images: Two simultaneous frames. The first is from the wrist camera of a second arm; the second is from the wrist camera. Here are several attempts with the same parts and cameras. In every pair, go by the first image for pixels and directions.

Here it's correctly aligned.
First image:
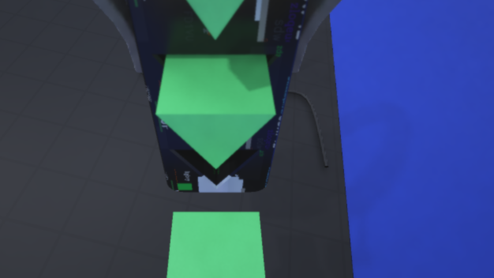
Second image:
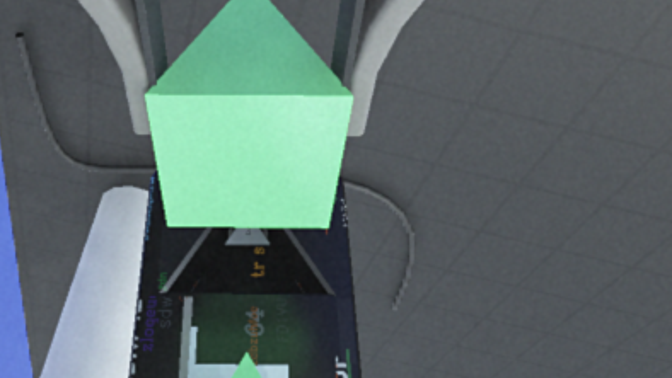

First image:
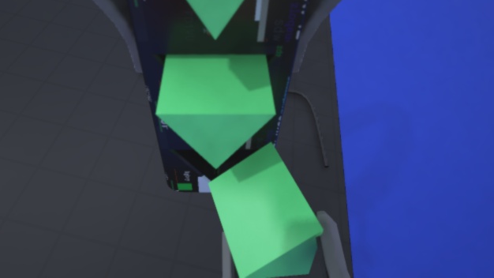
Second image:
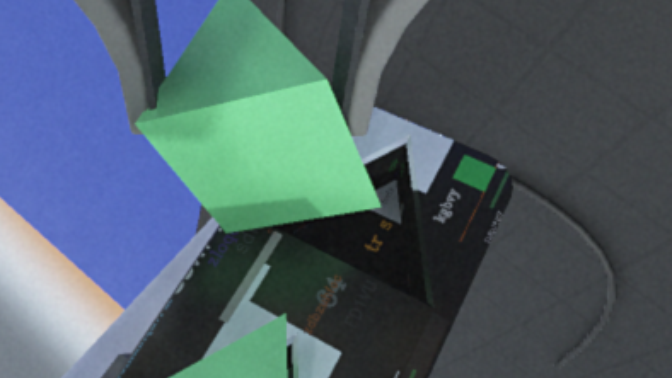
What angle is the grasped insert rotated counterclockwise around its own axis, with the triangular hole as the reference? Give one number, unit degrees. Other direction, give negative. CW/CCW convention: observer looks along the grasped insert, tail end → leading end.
30

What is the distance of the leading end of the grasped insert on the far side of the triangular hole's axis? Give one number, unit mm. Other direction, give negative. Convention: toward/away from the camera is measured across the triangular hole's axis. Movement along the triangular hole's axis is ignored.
-2

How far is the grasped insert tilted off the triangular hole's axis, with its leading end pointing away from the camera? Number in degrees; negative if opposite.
7
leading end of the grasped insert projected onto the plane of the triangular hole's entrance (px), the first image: [248, 161]
